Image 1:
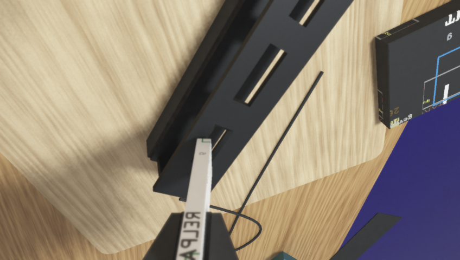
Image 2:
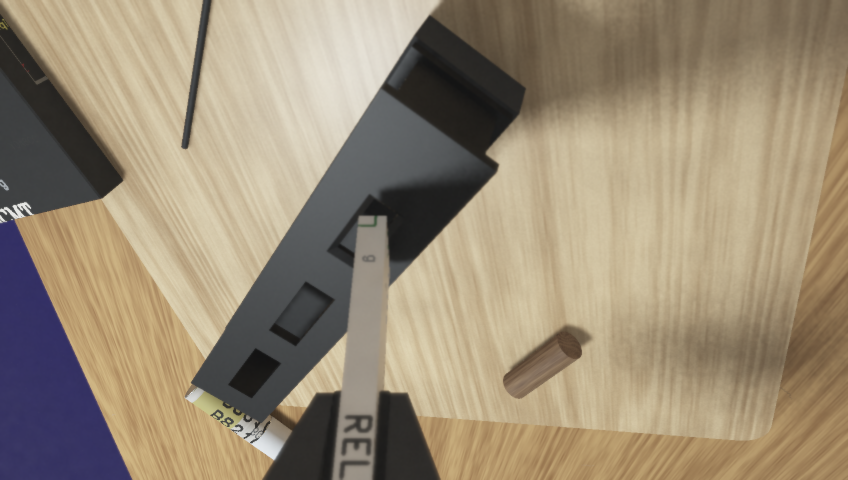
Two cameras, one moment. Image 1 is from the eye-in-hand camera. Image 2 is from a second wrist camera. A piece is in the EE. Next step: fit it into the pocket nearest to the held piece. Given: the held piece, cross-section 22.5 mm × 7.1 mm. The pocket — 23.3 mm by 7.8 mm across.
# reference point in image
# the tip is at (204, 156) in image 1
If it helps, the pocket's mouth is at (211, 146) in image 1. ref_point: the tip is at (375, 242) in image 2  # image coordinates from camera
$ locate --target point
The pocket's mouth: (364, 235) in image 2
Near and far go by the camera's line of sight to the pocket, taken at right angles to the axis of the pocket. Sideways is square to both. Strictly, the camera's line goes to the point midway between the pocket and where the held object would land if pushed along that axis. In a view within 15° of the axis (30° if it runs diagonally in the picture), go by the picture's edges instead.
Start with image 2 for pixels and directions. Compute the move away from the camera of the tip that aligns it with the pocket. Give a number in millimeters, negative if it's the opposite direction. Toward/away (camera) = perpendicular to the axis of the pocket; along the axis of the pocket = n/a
3.8
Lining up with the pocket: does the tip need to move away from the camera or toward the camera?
Away
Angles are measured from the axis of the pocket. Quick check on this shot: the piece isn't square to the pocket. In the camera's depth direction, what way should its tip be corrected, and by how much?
Away from the camera, 3°
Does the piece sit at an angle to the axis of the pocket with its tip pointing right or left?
Left
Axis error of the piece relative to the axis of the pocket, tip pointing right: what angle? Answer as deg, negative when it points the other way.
-17
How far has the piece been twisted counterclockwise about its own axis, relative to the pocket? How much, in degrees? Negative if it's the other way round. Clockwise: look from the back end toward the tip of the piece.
31
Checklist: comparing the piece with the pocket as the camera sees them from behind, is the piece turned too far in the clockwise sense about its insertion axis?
No
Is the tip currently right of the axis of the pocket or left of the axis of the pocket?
Right
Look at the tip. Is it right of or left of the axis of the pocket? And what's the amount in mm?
Right, 3.5 mm
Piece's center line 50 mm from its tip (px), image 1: (196, 225)
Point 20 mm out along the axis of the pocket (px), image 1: (220, 171)
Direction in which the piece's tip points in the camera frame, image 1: [-0.01, -0.47, 0.88]
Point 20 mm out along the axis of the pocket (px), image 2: (339, 283)
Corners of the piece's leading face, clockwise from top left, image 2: (363, 215), (383, 216), (386, 266), (368, 266)
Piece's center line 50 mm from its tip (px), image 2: (362, 418)
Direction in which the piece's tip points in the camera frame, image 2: [0.00, -0.75, 0.67]
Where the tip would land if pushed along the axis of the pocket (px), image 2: (380, 232)
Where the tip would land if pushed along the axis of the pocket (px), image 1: (203, 150)
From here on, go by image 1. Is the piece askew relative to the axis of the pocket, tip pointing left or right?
Right
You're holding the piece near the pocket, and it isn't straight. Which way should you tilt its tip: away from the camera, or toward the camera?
toward
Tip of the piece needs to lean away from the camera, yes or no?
No
